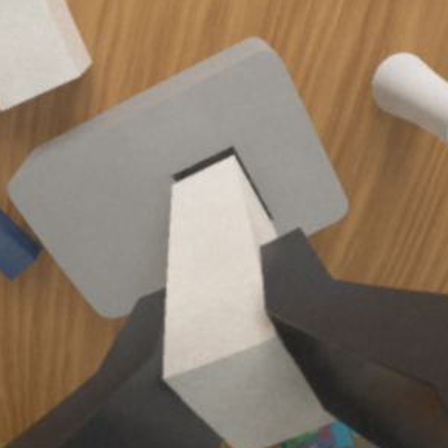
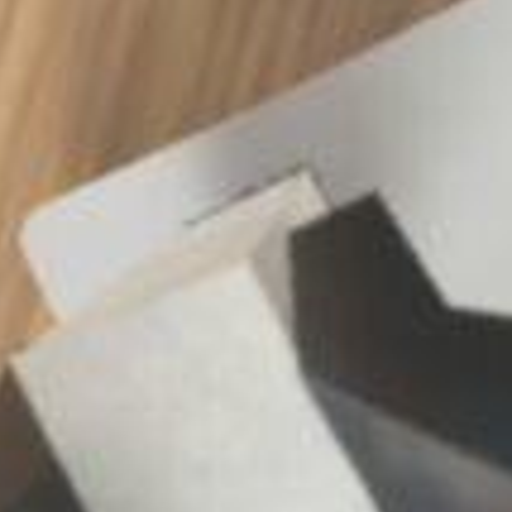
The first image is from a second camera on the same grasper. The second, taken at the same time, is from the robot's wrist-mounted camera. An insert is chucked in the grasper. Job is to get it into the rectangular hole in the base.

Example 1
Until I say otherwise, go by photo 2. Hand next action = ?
It's lined up and straight, so push it straight in.
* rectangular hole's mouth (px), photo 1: [223, 200]
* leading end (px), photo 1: [225, 208]
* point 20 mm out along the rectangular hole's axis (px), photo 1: [229, 237]
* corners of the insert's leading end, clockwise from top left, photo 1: [172, 185], [233, 155], [275, 229], [217, 256]
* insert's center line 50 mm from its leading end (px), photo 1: [244, 332]
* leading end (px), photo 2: [287, 290]
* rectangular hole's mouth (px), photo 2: [291, 282]
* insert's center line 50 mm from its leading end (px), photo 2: [242, 404]
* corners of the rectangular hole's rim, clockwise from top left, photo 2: [184, 223], [310, 164], [398, 339], [271, 396]
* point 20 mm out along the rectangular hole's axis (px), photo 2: [278, 315]
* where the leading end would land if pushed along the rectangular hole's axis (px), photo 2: [290, 283]
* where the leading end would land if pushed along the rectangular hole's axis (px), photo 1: [224, 200]
